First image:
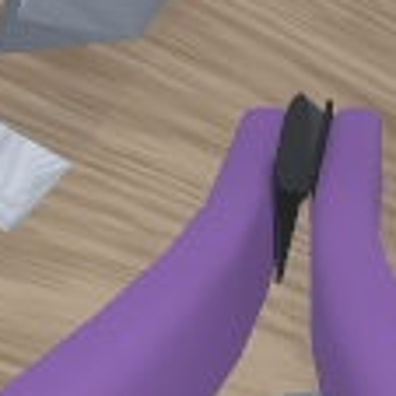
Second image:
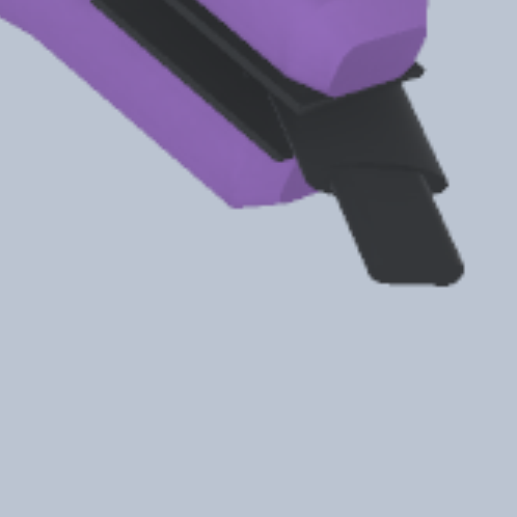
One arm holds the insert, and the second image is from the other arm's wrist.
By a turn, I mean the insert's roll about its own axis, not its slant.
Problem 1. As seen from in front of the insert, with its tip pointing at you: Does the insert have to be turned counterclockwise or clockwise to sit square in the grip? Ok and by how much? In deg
clockwise, 7°
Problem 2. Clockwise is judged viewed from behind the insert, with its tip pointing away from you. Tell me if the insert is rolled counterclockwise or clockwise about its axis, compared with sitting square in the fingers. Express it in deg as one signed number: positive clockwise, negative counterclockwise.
+7
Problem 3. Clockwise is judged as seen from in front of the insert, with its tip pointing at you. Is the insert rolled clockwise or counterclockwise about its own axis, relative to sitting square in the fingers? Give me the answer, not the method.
counterclockwise
